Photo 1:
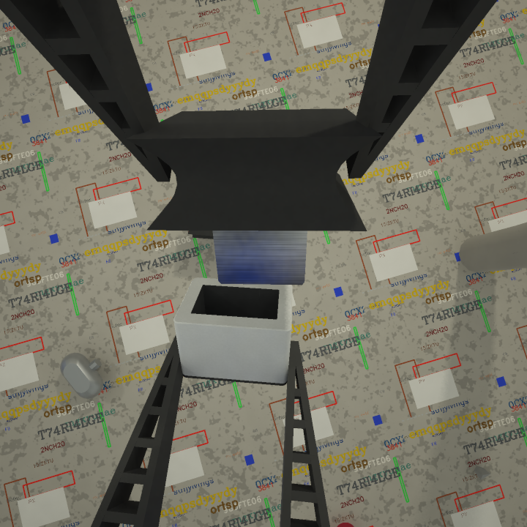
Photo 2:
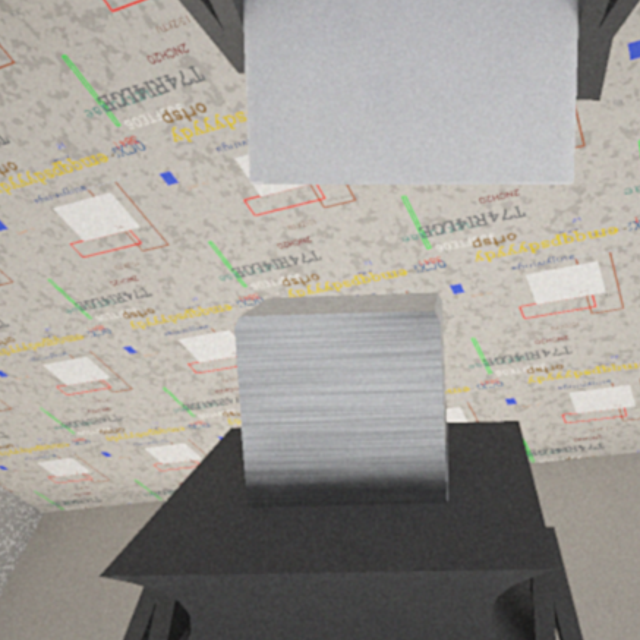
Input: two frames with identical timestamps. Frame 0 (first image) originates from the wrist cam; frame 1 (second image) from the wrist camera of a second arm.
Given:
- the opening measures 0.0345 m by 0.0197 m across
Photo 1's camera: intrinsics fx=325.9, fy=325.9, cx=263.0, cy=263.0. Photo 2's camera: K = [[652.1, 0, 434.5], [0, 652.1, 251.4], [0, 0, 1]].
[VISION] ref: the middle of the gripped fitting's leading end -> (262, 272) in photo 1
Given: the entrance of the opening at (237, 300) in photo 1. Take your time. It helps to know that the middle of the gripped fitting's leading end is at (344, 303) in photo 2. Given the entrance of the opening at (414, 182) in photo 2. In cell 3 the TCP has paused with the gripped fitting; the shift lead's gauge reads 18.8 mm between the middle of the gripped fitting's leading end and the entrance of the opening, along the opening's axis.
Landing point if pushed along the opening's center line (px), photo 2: (342, 183)

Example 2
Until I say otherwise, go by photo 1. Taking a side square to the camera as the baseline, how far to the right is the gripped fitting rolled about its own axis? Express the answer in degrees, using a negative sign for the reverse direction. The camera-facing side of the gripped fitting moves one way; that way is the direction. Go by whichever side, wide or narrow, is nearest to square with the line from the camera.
-4.1

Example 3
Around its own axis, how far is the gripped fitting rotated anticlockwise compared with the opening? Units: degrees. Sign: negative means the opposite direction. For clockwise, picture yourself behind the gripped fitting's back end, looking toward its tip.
1.9

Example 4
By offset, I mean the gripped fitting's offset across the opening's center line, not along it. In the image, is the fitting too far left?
No

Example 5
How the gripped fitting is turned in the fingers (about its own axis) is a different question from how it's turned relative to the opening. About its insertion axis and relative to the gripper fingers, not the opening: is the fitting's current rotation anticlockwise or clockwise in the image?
clockwise
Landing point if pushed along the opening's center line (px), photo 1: (261, 311)

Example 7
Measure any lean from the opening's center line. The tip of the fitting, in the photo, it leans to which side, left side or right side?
right

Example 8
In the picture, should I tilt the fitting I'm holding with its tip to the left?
Yes

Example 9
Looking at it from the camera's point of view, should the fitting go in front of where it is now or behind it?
behind

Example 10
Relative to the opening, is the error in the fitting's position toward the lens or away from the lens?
Toward the lens
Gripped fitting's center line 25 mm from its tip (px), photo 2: (353, 455)
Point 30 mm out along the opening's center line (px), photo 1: (235, 237)
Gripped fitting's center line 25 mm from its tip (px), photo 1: (260, 210)
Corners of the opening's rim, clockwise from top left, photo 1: (202, 284), (279, 289), (277, 319), (190, 313)

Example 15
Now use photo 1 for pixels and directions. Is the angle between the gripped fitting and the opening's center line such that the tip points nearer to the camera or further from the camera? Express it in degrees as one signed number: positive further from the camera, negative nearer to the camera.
-0.2
